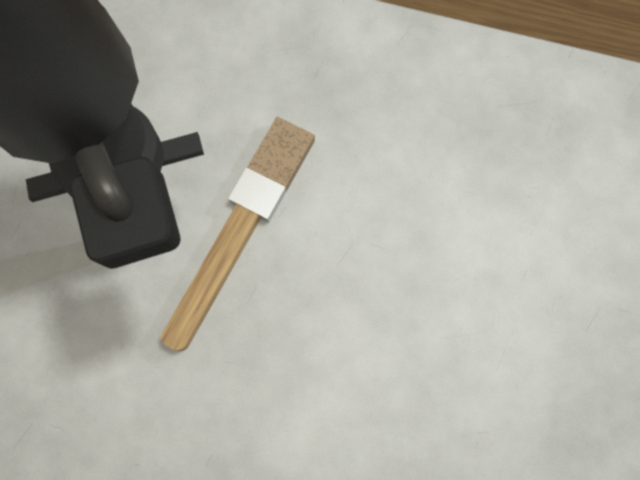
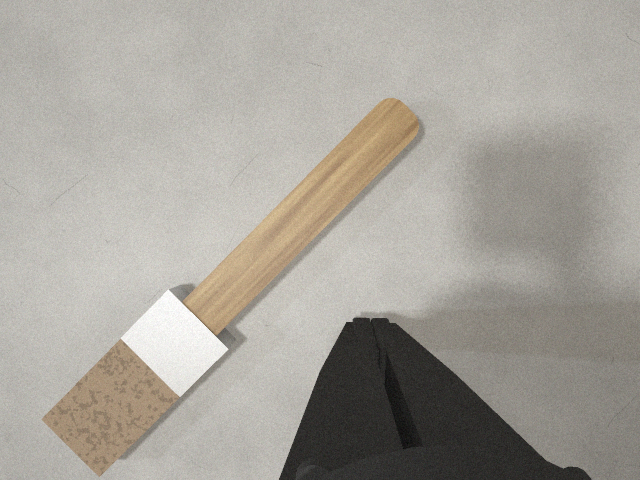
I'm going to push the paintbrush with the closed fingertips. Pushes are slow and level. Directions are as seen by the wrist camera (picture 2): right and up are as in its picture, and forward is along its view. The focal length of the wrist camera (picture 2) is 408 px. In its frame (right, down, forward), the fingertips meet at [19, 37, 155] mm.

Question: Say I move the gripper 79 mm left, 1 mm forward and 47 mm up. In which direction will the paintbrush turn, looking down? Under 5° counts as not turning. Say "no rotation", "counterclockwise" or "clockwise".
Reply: counterclockwise

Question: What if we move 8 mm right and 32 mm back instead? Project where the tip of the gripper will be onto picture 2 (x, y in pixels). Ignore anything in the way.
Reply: [408, 361]
